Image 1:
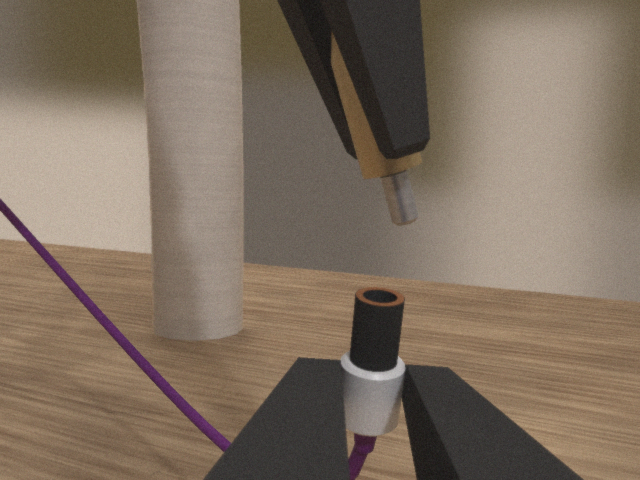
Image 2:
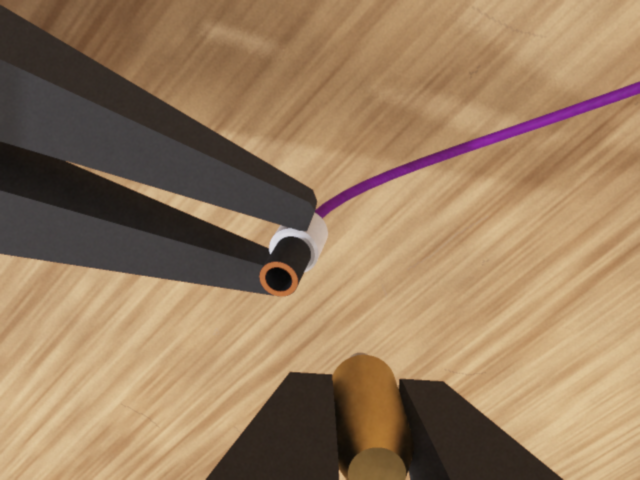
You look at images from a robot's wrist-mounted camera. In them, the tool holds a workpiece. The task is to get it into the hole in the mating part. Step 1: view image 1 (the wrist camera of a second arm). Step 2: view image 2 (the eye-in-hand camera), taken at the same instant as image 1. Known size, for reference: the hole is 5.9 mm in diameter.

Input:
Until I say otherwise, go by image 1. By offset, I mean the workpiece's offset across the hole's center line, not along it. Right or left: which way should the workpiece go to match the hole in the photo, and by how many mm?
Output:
Left, 3.3 mm
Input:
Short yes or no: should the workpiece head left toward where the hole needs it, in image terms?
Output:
Yes
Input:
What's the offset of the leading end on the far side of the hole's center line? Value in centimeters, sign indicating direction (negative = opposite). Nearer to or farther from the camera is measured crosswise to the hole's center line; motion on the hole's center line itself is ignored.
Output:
2.24
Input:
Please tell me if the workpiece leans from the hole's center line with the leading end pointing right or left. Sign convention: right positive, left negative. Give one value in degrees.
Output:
20.8
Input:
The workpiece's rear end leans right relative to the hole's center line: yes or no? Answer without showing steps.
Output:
no
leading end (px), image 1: (406, 222)
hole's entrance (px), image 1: (379, 296)
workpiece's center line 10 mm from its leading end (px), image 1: (393, 174)
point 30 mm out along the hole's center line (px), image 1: (398, 116)
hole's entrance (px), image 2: (278, 279)
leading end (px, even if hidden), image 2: (359, 364)
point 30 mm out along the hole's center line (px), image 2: (229, 370)
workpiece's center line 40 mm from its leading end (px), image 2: (376, 472)
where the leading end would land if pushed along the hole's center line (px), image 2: (365, 342)
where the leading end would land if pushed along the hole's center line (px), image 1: (402, 257)
